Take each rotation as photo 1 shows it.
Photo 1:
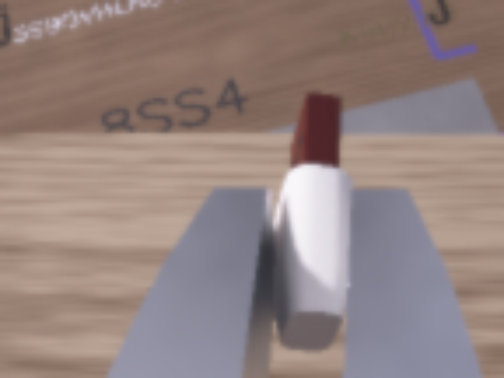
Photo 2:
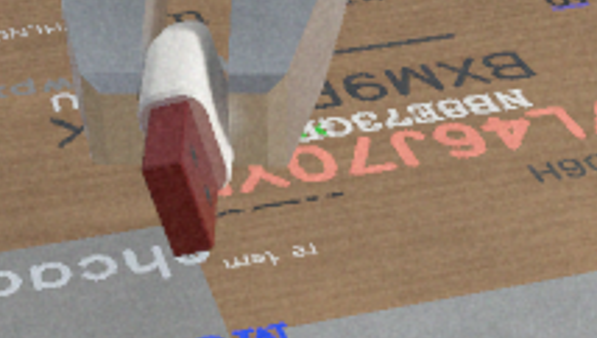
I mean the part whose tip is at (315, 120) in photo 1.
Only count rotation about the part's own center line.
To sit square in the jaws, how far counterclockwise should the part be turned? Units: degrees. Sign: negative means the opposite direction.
15

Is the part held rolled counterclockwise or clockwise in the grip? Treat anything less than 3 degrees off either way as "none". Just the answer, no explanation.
Clockwise
